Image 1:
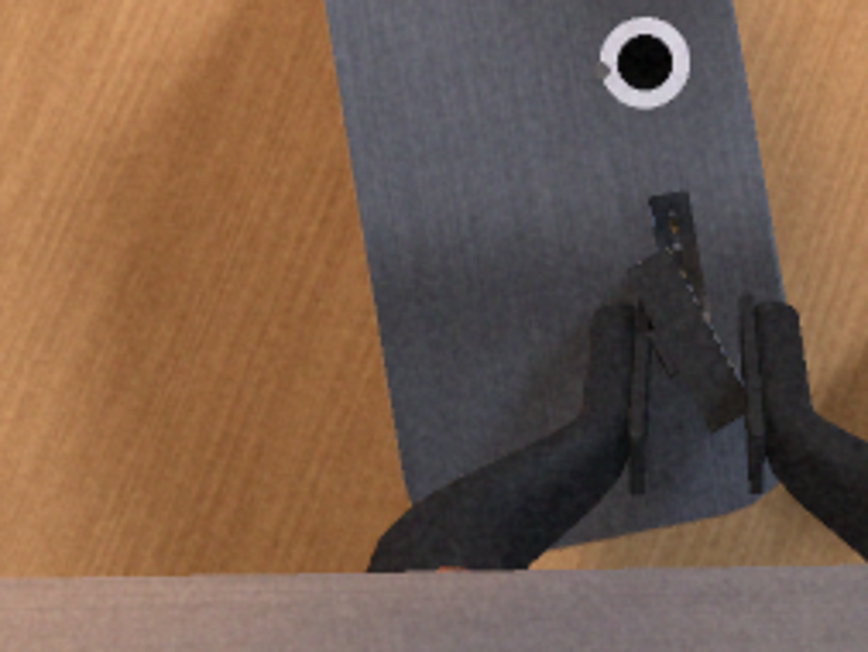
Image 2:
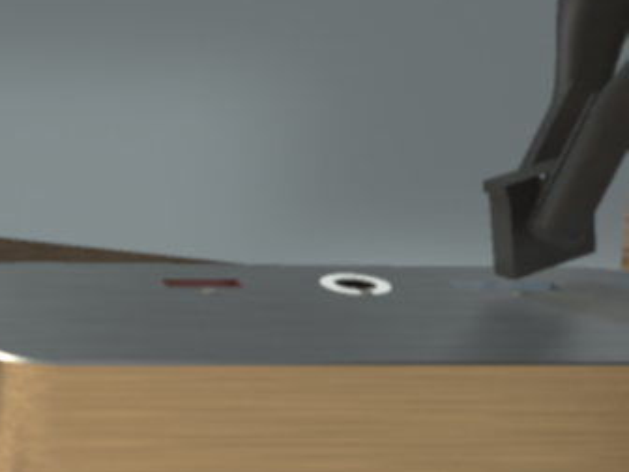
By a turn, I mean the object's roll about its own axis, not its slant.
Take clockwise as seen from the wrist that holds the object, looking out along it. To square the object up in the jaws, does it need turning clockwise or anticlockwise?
Clockwise
